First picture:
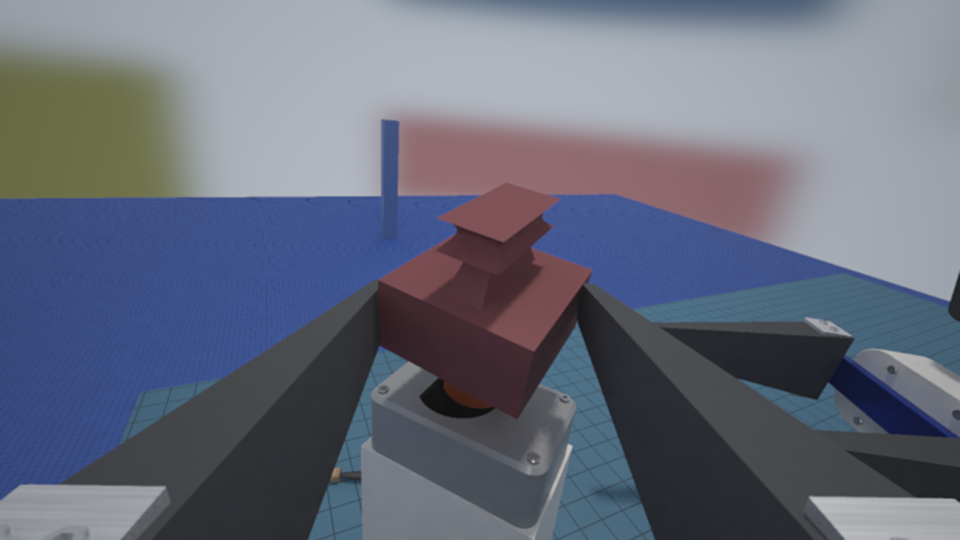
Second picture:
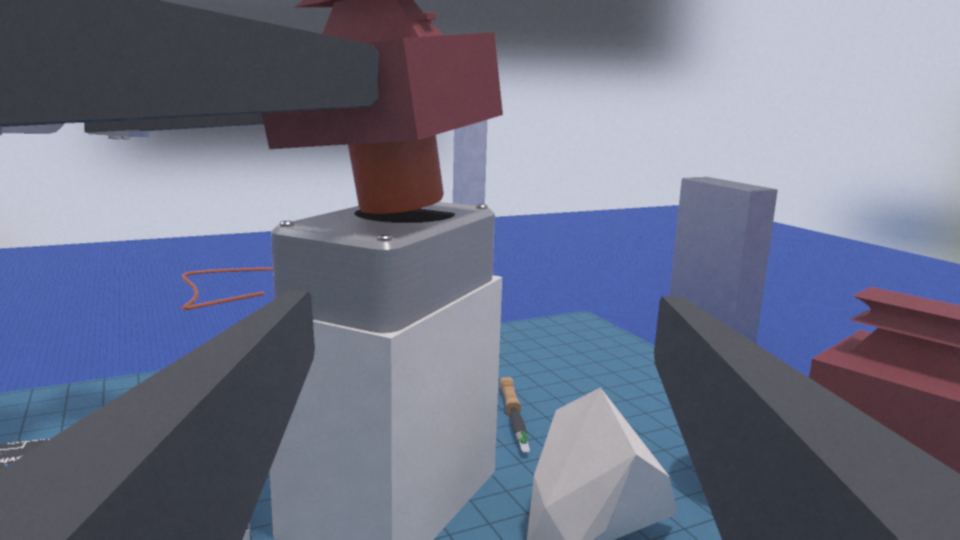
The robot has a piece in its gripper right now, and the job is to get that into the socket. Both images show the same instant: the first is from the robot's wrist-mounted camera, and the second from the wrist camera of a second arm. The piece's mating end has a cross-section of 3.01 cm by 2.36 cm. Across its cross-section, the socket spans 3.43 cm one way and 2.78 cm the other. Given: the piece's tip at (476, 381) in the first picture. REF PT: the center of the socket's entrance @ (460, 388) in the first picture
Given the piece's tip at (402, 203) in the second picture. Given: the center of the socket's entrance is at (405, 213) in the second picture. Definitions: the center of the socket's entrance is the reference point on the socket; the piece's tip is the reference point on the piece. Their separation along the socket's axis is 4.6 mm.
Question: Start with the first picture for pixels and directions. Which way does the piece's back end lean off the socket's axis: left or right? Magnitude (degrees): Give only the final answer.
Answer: 2.1° right
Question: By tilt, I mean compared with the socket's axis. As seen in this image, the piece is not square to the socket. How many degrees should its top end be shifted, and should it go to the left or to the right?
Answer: 2.1 degrees, to the left
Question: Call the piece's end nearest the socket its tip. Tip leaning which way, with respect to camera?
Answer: Away from the camera.
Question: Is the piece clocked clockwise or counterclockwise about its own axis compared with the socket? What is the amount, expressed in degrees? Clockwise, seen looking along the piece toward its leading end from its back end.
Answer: 1.5° clockwise
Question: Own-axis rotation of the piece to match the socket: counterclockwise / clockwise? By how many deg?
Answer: 1.5° counterclockwise
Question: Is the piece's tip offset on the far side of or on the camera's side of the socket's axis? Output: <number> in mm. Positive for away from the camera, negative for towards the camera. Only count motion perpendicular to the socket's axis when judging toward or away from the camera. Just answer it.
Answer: 0
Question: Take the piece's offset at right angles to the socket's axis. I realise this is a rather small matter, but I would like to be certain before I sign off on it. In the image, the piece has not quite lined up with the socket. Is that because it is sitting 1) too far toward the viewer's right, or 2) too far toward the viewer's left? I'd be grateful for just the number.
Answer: 1
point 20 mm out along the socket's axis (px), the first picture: (464, 348)
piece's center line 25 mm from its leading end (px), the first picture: (484, 335)
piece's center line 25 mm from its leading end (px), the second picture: (390, 131)
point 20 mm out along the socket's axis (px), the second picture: (405, 157)
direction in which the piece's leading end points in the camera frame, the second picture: [0.12, 0.95, 0.29]
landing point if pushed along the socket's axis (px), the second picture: (402, 216)
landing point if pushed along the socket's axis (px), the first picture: (475, 390)
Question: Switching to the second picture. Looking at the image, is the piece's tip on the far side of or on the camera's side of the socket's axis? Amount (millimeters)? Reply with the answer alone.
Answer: 6 mm to the camera's side
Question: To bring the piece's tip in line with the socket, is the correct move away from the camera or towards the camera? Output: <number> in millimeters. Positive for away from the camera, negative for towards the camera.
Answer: 6
